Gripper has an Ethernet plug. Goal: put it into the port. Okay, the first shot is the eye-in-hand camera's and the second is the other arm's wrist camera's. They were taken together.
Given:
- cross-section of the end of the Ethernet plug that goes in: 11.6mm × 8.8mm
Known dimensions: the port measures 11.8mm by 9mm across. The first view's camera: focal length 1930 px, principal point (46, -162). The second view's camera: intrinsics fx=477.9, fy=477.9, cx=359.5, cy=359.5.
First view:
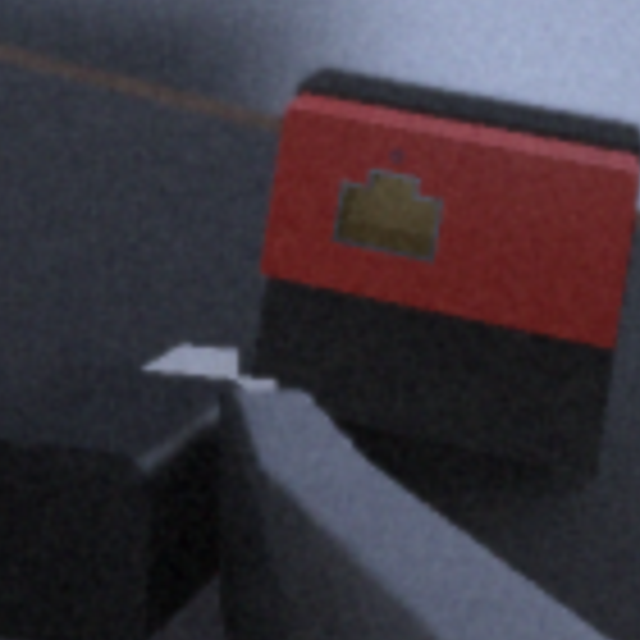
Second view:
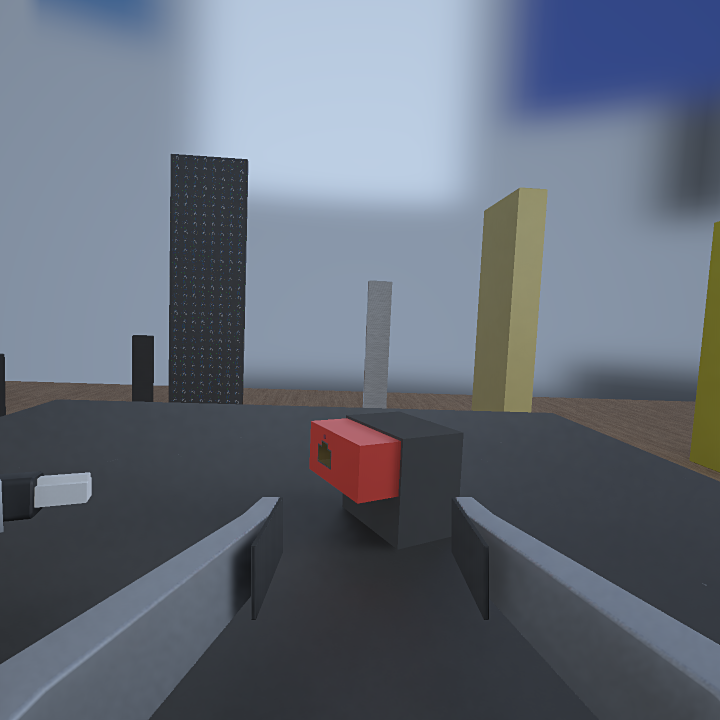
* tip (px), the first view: (210, 412)
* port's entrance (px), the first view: (387, 221)
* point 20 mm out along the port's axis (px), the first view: (371, 247)
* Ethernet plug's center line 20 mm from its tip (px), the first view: (130, 471)
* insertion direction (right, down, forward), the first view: [0.26, 0.04, 0.96]
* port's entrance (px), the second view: (324, 456)
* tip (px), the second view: (89, 489)
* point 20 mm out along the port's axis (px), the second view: (279, 461)
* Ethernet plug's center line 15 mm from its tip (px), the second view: (38, 493)
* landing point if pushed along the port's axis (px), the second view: (317, 461)
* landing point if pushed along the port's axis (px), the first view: (331, 244)
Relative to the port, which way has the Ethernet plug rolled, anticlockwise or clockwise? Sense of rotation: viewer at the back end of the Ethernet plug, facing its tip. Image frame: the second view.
anticlockwise
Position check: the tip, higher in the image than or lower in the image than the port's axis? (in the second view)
lower
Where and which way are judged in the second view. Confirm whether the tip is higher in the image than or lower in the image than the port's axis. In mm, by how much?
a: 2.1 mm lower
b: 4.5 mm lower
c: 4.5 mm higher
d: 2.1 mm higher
a
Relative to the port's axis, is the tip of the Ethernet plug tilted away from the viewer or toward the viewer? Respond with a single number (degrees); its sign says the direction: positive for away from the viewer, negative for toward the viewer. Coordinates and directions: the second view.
-7
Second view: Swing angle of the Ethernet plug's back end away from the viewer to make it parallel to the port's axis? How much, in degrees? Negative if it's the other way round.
-7
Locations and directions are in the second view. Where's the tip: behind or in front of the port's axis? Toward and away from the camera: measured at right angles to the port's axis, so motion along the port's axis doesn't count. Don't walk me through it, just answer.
behind
